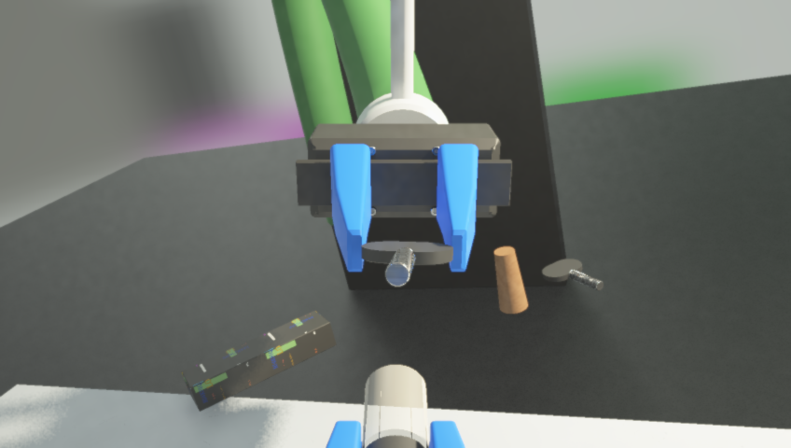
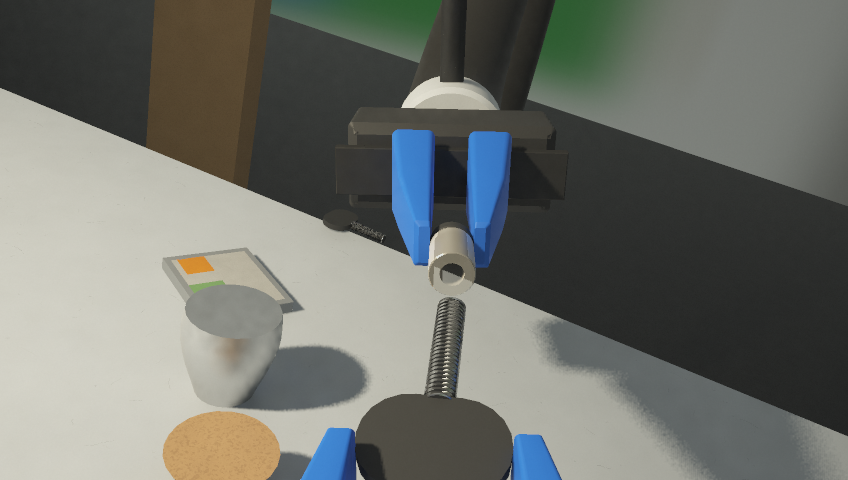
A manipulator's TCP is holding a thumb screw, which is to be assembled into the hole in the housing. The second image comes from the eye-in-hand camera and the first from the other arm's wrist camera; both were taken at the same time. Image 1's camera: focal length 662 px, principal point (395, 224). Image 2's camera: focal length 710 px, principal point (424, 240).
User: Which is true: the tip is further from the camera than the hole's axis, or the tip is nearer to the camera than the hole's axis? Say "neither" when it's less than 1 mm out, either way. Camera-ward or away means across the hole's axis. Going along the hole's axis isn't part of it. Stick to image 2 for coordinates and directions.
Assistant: Nearer

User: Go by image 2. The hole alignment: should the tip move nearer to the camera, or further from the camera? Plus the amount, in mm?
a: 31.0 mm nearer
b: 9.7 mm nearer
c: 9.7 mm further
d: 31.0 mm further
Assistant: c

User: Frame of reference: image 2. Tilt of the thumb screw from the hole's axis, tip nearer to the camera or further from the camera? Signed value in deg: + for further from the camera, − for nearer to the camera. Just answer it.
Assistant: -19

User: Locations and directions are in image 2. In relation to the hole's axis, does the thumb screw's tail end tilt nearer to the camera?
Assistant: No

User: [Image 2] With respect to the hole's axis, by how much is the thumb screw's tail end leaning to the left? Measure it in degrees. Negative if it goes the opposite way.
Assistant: 6

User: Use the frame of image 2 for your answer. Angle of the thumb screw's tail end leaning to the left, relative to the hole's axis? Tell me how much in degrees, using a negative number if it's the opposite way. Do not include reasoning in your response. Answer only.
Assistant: 6
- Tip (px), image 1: (397, 274)
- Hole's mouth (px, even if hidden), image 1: (395, 387)
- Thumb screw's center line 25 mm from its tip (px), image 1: (403, 261)
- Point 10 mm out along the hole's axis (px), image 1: (395, 364)
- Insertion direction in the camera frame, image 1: [0.00, 0.44, -0.90]
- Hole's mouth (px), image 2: (452, 274)
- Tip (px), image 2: (451, 306)
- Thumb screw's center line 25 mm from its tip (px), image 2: (442, 379)
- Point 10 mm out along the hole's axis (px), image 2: (452, 287)
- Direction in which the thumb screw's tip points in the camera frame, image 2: [0.12, -0.65, 0.75]
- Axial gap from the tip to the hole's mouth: 43.1 mm
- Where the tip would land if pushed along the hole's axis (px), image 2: (451, 247)
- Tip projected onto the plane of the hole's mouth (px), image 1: (397, 358)

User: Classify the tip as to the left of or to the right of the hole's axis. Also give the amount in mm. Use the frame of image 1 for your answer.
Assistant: 0.6 mm right

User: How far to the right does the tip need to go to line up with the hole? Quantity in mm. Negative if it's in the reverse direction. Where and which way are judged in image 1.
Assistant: -0.6
